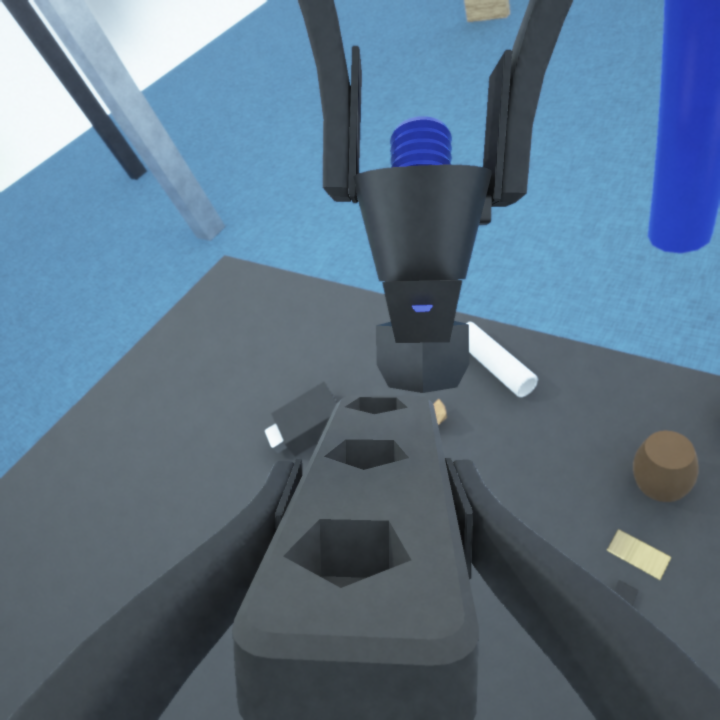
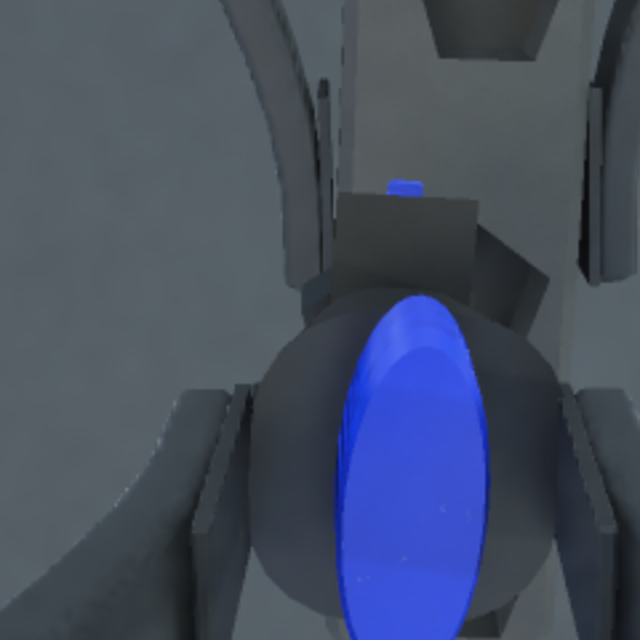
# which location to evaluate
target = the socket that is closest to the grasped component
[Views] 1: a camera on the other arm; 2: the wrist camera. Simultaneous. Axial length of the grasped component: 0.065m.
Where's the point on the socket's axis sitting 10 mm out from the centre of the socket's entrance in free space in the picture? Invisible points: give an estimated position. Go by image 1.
x=366, y=420
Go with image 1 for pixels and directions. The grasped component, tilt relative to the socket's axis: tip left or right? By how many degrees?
1° right
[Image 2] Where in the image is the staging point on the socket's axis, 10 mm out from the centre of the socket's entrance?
x=480, y=319
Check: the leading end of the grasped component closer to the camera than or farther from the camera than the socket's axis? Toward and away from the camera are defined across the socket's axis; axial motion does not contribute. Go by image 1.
closer
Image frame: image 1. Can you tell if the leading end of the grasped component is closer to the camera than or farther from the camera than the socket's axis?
closer
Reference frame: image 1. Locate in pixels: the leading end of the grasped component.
x=422, y=385
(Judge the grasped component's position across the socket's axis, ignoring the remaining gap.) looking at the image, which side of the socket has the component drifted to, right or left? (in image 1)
right
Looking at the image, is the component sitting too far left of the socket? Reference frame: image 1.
No
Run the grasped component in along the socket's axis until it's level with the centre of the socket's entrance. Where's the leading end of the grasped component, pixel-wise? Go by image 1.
x=422, y=462
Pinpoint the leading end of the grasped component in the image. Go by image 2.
x=383, y=300
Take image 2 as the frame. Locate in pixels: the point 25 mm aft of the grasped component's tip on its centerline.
x=392, y=365
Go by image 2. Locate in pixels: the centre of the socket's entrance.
x=474, y=300
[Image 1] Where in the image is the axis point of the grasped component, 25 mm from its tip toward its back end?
x=422, y=295
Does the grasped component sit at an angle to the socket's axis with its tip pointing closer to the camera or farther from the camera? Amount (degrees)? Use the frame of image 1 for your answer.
2° closer
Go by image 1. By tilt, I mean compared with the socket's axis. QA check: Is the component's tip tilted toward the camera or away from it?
The tip is tilted 2° toward the camera.
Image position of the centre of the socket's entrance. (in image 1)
x=367, y=452
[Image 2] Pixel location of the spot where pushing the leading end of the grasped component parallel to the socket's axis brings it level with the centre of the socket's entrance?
x=379, y=256
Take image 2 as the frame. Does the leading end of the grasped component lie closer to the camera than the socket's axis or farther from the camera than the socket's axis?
closer
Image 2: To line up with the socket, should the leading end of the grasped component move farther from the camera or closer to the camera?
farther
